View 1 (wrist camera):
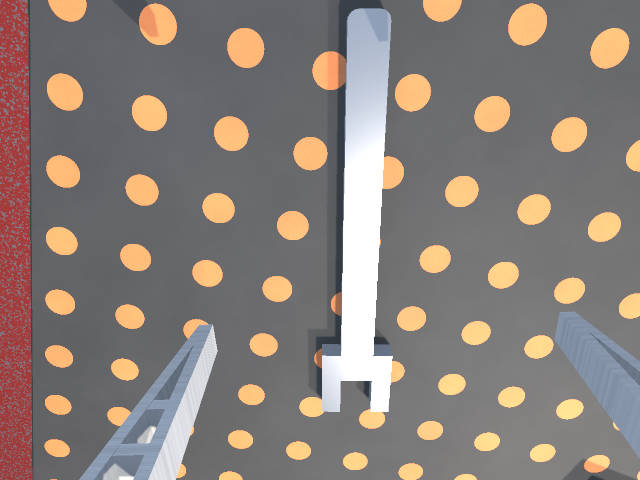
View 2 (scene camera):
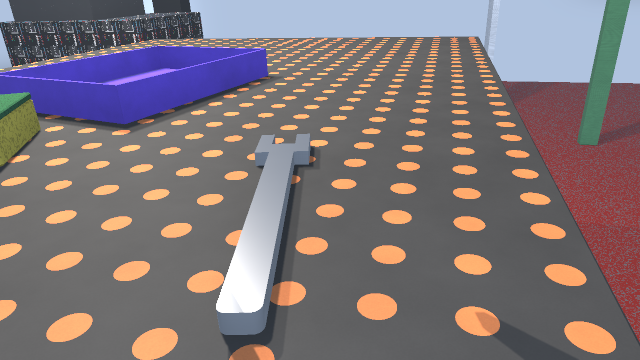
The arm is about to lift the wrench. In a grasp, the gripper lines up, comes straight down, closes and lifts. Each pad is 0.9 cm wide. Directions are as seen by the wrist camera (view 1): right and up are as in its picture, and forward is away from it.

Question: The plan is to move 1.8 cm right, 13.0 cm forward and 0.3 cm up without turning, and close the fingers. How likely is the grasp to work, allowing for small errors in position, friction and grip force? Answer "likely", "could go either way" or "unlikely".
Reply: could go either way
